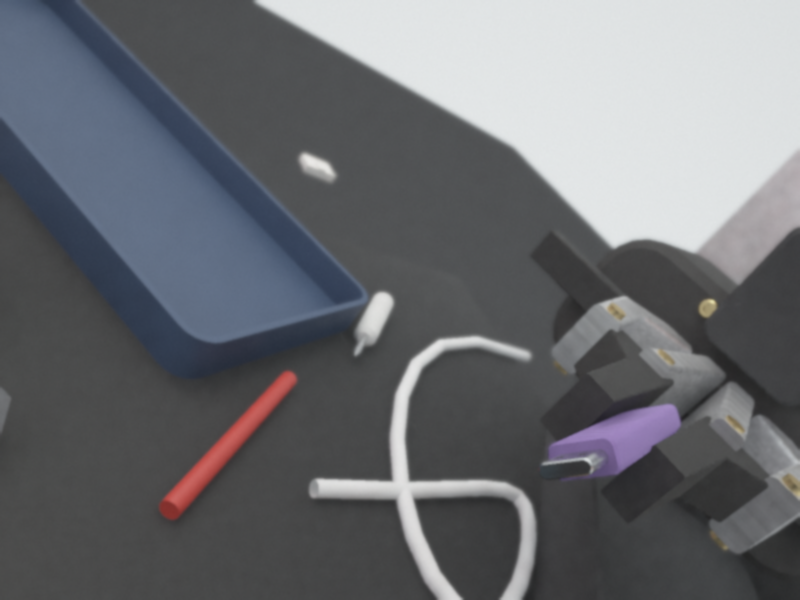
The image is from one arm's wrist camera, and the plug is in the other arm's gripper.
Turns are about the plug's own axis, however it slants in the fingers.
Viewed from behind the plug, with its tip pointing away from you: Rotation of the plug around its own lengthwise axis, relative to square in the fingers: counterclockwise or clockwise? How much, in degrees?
Counterclockwise, 31 degrees

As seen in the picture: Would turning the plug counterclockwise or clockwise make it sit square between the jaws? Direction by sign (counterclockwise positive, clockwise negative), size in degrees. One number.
31

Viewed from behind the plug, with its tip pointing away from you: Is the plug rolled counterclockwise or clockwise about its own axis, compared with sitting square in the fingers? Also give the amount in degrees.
Counterclockwise, 31 degrees
